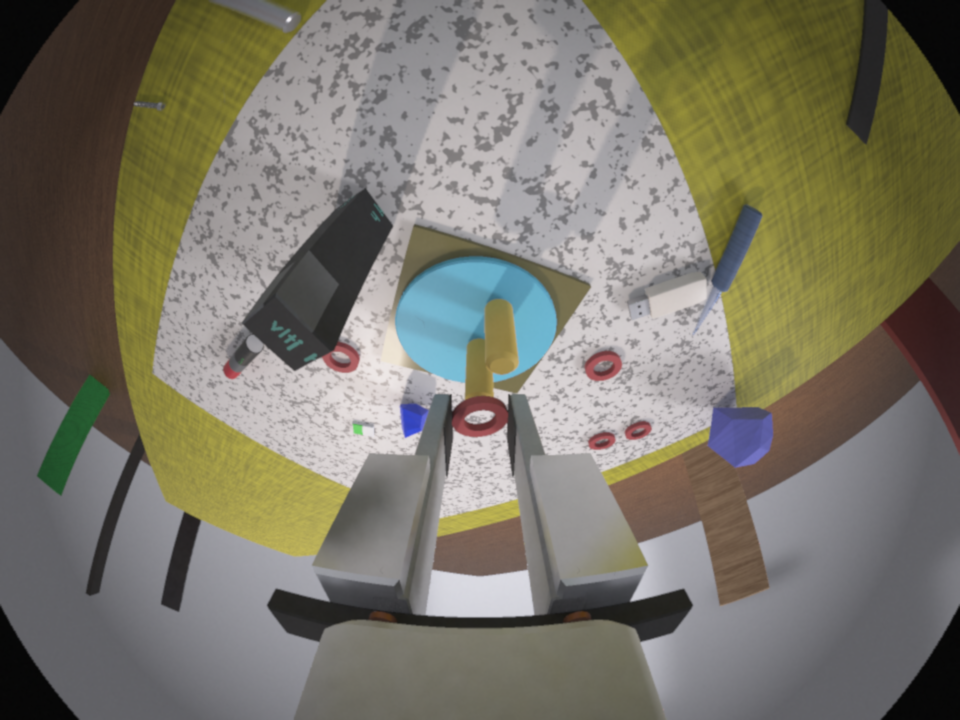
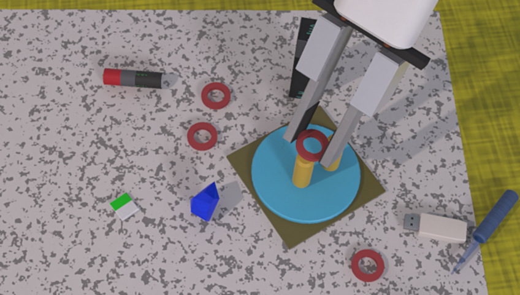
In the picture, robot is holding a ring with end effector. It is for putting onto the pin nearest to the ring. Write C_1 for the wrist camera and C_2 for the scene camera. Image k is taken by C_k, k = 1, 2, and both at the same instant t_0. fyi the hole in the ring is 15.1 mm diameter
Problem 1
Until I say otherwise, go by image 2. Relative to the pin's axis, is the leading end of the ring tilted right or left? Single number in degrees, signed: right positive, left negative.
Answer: -8
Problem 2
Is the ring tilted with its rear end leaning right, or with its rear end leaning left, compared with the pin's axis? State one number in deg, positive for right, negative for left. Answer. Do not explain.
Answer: 8
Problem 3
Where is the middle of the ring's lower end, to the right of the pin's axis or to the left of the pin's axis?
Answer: right
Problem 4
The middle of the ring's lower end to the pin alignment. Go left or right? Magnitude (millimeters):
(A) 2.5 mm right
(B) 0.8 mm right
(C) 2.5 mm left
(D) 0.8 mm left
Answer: C
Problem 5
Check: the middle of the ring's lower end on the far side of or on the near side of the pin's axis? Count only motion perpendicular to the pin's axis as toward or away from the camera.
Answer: far side
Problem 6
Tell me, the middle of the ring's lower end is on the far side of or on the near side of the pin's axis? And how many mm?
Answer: far side, 5.4 mm
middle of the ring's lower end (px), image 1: (479, 413)
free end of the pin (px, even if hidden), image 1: (479, 404)
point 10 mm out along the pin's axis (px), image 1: (479, 421)
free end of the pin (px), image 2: (305, 157)
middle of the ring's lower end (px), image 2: (311, 146)
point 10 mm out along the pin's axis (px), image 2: (307, 151)
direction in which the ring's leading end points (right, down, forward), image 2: [-0.18, 0.42, 0.89]
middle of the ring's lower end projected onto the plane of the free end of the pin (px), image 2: (310, 152)
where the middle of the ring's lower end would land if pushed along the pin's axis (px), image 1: (479, 396)
